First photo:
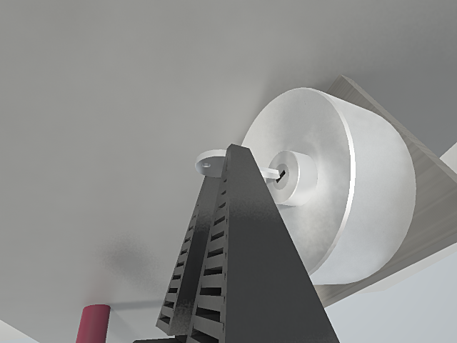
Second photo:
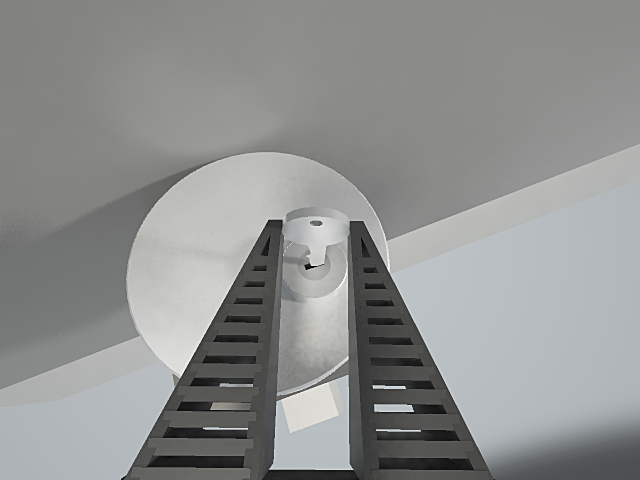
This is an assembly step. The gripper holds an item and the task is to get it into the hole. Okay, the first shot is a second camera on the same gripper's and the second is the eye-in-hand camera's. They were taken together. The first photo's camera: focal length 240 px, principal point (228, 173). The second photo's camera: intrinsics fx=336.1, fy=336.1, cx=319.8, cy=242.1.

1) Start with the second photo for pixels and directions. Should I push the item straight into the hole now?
Not yet. Twist the item 20 deg counterclockwise, as seen from its tail end. Then guide it straight in.
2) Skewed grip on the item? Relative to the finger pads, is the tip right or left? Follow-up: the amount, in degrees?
1 deg left
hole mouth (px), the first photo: (280, 176)
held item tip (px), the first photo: (278, 176)
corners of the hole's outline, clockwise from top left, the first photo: (284, 169), (285, 173), (277, 183), (275, 180)
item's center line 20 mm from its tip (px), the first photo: (245, 169)
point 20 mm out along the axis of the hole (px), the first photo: (247, 170)
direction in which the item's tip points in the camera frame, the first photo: [0.90, 0.16, 0.40]
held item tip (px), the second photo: (314, 263)
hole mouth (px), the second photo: (314, 264)
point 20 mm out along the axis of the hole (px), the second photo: (315, 246)
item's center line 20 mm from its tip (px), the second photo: (315, 244)
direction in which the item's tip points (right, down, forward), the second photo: [-0.03, 0.40, 0.91]
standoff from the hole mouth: 1 mm
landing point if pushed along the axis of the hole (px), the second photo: (314, 264)
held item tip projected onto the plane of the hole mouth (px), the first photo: (280, 176)
